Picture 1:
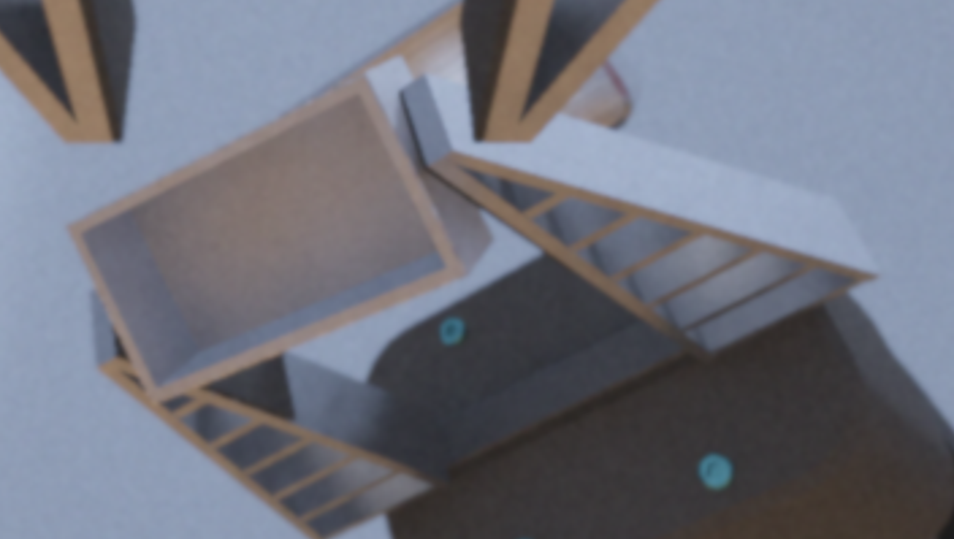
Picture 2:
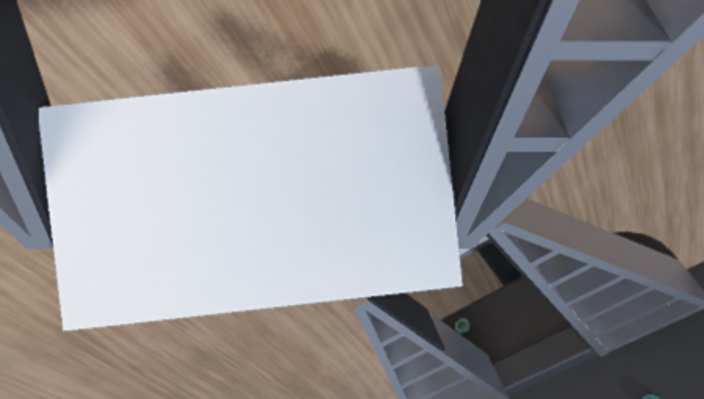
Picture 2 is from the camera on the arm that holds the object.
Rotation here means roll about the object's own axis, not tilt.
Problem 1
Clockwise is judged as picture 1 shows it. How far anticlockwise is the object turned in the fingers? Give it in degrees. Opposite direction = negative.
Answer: -6
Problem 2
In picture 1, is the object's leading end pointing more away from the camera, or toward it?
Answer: toward
